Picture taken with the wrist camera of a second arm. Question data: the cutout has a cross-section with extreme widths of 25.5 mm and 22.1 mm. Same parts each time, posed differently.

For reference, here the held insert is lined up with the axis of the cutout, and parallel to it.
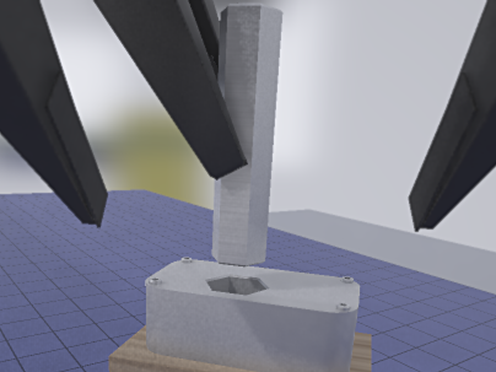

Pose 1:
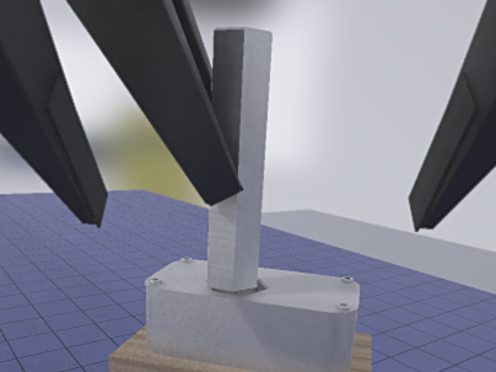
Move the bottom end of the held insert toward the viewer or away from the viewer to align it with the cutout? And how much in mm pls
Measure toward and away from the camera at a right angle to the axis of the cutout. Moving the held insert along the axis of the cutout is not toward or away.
Away, 5.8 mm

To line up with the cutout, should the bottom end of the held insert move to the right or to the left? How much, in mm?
Right, 2.2 mm

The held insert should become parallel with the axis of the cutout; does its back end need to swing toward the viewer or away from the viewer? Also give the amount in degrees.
Away, 1.1°
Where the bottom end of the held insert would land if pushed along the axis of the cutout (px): (231, 288)
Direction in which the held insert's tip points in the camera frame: [-0.05, 0.94, 0.32]

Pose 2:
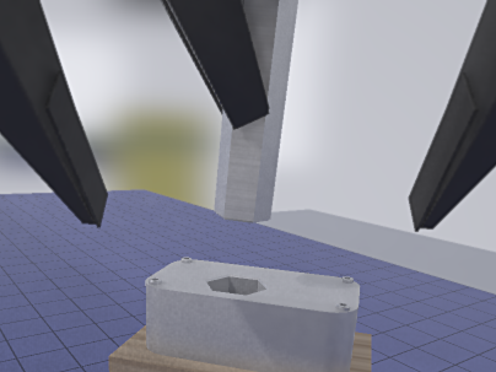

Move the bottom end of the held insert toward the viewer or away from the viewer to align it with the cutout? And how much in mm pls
Away, 2.1 mm

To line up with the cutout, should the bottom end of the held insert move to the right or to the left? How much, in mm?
Left, 0.6 mm

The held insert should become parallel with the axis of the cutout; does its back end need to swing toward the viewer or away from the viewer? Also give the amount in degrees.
Away, 1.0°
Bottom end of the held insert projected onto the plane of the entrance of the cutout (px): (238, 285)
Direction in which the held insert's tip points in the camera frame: [-0.11, 0.94, 0.32]

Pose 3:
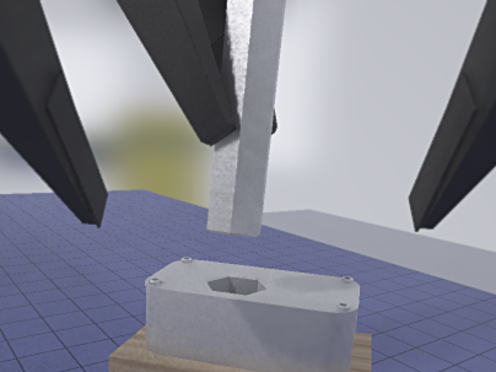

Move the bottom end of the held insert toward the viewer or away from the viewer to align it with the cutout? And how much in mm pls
Away, 7.2 mm

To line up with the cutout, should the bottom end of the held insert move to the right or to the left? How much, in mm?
Right, 2.1 mm

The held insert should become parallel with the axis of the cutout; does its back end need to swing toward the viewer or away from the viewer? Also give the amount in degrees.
Toward, 8.8°
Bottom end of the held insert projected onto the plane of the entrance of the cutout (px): (231, 289)
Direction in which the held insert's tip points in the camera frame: [-0.10, 0.98, 0.16]

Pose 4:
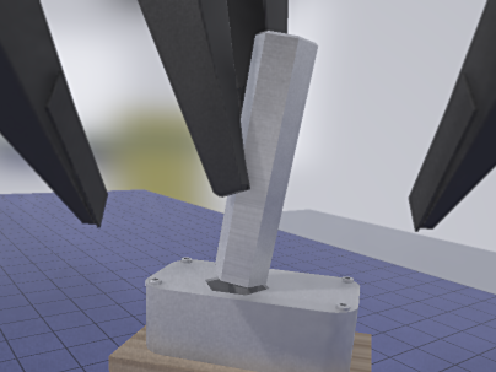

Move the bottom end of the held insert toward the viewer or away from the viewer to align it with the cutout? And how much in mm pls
Away, 0.2 mm

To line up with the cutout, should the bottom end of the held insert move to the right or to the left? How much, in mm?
Left, 1.0 mm

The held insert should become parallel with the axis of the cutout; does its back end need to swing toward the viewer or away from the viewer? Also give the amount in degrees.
Away, 2.5°
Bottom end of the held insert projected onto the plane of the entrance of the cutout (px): (239, 284)
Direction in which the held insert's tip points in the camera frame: [-0.18, 0.92, 0.34]

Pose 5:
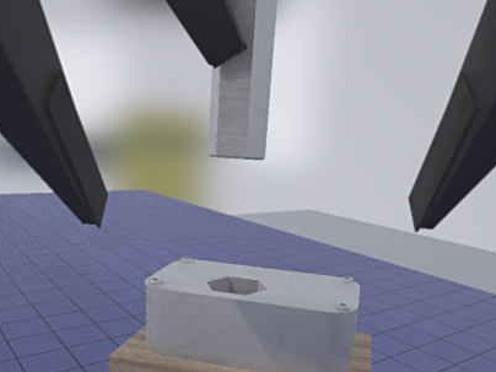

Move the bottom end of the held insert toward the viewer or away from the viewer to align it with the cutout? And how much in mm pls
Toward, 1.1 mm

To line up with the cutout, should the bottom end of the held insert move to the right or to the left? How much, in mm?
Right, 2.7 mm

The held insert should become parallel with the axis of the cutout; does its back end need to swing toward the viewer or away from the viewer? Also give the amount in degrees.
Toward, 2.8°
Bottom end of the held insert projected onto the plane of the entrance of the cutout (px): (230, 282)
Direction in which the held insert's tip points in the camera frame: [-0.07, 0.96, 0.26]
